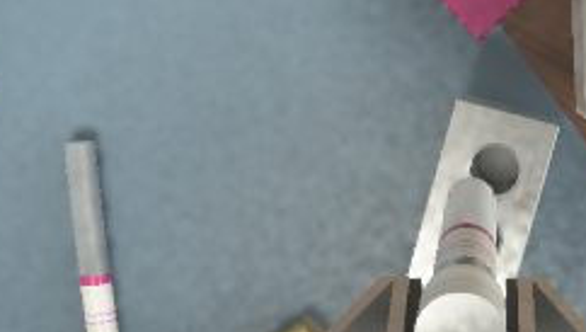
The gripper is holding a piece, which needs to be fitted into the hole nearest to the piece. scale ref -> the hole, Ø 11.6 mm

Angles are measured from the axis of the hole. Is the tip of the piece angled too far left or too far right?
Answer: Too far left

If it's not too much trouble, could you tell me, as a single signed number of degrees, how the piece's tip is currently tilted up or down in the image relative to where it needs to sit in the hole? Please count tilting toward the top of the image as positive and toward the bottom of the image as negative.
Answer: +5°

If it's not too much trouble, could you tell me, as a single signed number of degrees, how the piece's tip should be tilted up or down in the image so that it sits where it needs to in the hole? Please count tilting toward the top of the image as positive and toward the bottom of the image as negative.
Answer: -5°

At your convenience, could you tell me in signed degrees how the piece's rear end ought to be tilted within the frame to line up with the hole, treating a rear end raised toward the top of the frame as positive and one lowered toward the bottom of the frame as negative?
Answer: +5°
